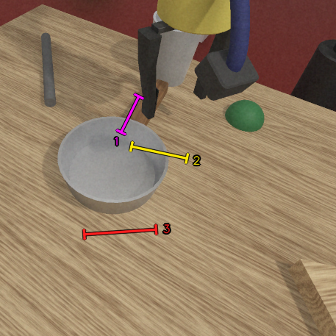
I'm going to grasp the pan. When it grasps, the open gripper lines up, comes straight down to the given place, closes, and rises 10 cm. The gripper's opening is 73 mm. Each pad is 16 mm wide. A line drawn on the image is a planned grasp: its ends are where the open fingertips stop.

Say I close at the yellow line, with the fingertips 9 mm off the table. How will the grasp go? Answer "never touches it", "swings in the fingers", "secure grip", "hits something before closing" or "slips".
swings in the fingers
